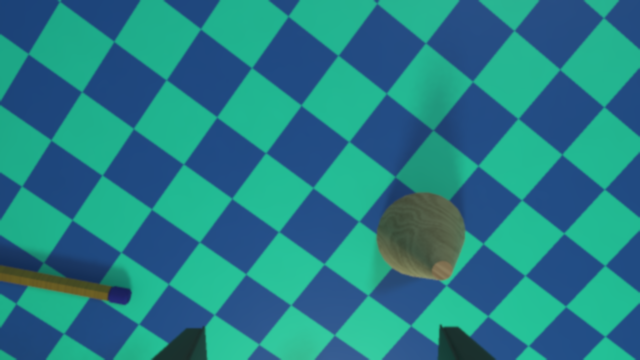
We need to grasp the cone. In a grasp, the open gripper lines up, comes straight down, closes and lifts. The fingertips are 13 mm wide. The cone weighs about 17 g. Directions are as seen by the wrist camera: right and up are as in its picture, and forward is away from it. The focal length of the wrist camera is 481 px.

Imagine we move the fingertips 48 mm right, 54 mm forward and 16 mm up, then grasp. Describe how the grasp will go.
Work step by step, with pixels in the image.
Open fingertips: (346, 265) and (518, 264)
Their height above the table: 39 mm
Way in: clear.
The fingers overlap it by 5 mm from their tips.
Width at the pads: 12 mm
Once gripped, the pads press on it about 20° from head-on.
Weight: about 17 g
Center of mass: (426, 244), 0 mm horizontally from the middle of where it's gripped
The pads can hold that.
Answer: It's held firmly, and lifts cleanly.
